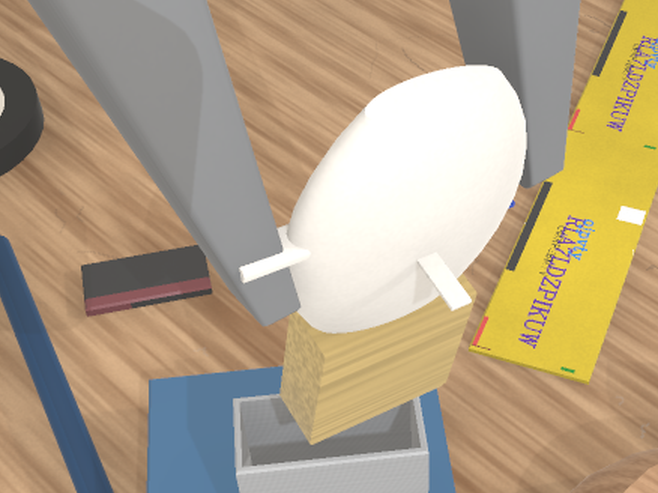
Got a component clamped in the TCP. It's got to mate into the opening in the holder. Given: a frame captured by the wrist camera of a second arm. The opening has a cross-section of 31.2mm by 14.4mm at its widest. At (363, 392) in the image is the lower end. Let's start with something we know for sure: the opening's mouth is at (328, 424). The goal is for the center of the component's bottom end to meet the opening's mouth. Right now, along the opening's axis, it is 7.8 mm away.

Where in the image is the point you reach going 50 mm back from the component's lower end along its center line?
(408, 203)
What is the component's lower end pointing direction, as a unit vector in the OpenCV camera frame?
[-0.16, 0.54, 0.83]
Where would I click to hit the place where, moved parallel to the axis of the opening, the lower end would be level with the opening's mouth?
(365, 419)
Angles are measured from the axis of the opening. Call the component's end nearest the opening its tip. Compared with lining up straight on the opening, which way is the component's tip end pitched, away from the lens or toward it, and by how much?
Away from the lens, 7°
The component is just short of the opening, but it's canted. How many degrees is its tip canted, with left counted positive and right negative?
+9°
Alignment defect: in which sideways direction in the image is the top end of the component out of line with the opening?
Right
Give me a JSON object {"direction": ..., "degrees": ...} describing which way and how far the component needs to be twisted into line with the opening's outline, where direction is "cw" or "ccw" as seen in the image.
{"direction": "cw", "degrees": 25}
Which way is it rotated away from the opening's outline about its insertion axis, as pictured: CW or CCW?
CCW
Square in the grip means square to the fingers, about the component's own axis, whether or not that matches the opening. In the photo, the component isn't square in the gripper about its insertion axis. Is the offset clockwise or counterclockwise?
Clockwise
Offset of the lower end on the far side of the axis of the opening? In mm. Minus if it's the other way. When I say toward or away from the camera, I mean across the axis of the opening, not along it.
0.4
